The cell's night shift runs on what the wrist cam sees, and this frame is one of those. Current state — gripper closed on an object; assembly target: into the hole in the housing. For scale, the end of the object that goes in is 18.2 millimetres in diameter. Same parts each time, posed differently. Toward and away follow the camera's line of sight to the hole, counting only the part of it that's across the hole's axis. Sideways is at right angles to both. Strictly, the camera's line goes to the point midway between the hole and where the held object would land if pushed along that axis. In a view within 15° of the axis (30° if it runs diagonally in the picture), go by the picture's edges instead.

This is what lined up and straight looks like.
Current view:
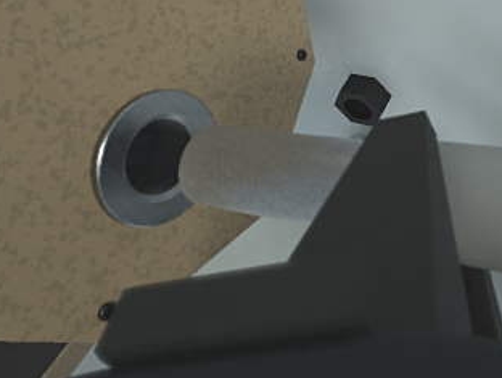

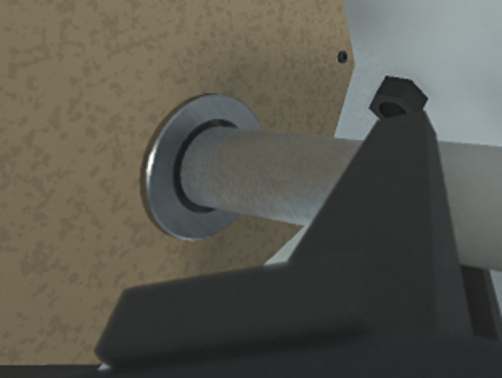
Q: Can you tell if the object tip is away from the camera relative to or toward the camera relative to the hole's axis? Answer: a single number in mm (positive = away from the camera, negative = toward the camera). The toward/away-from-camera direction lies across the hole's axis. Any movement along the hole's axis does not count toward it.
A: 0.2

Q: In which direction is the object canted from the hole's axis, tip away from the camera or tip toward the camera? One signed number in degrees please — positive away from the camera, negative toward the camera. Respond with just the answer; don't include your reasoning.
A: 1
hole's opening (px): (212, 165)

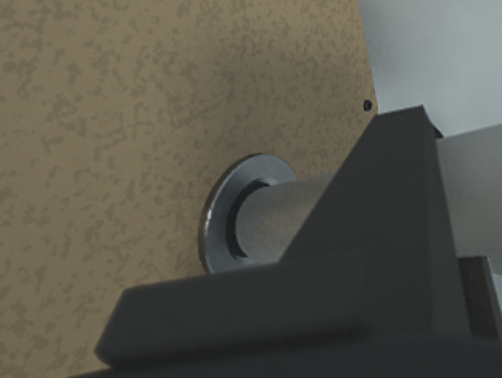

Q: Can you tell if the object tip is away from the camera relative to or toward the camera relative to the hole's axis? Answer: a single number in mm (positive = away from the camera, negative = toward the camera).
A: -1.7

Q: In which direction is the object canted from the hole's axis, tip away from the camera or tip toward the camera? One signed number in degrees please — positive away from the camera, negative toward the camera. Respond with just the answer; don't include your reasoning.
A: 20
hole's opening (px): (258, 219)

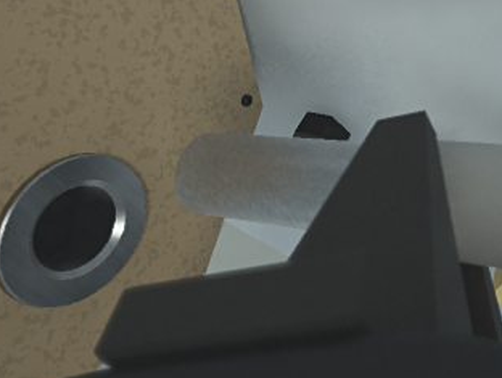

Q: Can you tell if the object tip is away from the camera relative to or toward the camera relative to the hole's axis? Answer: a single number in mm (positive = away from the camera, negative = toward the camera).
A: 7.6

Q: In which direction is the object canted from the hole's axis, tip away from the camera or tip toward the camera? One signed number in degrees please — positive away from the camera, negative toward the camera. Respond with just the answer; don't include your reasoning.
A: 0
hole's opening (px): (80, 228)

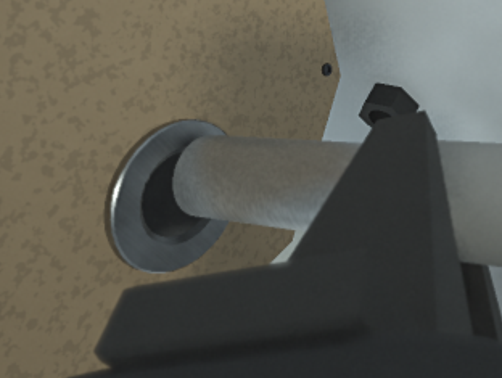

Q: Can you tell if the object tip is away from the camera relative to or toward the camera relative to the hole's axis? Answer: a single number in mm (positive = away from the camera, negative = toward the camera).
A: 2.5

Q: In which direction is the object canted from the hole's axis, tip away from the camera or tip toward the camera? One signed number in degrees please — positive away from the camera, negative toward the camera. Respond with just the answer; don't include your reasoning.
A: -1
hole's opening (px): (184, 194)

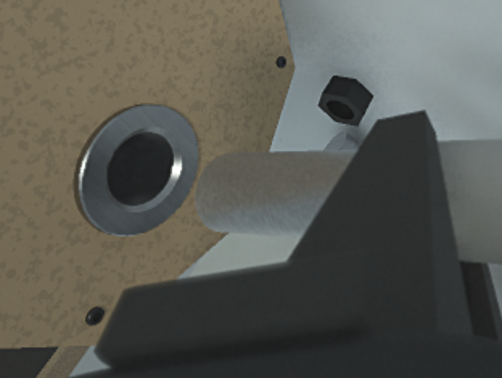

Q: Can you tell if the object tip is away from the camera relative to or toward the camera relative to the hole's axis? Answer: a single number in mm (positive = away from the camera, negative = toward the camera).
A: 2.9

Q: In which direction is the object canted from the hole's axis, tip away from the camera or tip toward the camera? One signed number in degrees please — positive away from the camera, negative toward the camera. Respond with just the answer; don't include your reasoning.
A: 6
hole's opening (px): (145, 168)

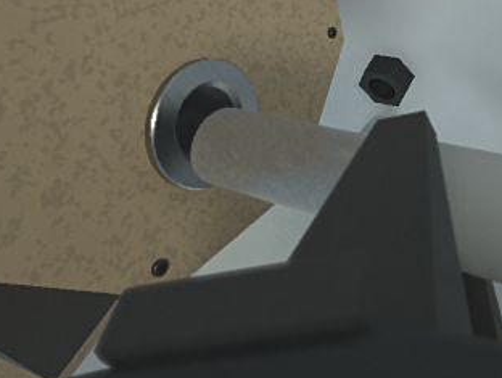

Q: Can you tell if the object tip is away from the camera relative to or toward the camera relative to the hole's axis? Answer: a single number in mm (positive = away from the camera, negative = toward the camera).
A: -4.1

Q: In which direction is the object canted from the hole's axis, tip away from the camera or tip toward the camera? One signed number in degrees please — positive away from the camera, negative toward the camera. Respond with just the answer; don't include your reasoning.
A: 3
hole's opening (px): (210, 122)
